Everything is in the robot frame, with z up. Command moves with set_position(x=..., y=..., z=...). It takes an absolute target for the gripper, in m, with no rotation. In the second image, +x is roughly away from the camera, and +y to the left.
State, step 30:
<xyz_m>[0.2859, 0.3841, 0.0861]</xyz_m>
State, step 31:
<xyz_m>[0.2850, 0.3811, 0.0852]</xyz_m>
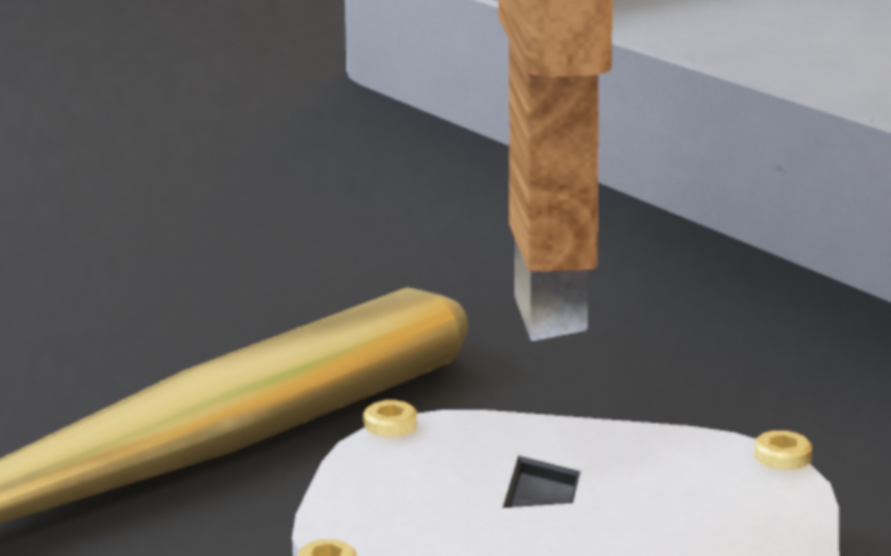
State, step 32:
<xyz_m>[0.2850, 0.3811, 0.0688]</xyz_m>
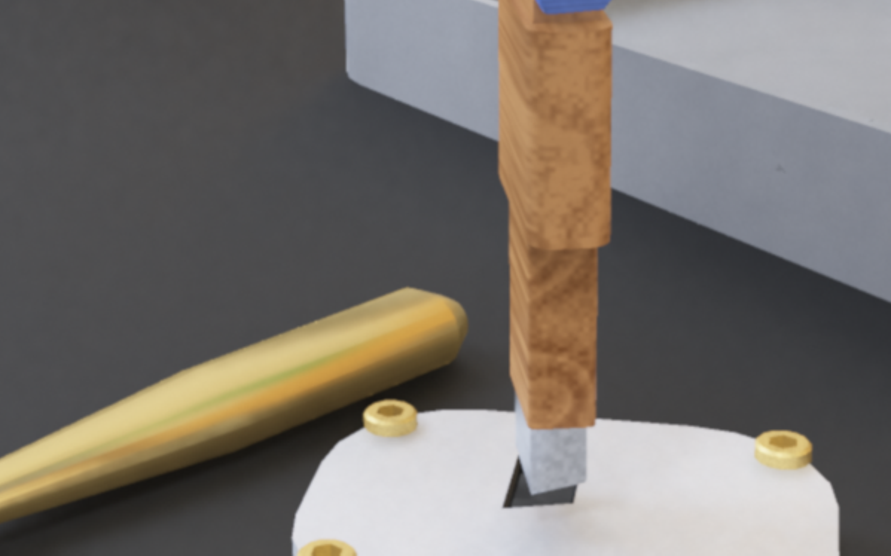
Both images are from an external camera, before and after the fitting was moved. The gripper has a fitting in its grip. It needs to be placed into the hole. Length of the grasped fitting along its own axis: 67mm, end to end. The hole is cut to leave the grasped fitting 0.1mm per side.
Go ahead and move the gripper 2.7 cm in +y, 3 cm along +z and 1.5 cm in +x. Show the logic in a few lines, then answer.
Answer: Now at [0.2850, 0.3811, 0.0688]
Move by [0.0150, 0.0270, 0.0300]
x: 0.2850 + 0.0150 = 0.3000
y: 0.3811 + 0.0270 = 0.4081
z: 0.0688 + 0.0300 = 0.0988
=> set_position(x=0.3000, y=0.4081, z=0.0988)

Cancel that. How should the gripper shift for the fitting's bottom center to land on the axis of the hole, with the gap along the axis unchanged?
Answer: set_position(x=0.2895, y=0.3817, z=0.0688)

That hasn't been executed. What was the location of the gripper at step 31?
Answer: [0.2850, 0.3811, 0.0852]
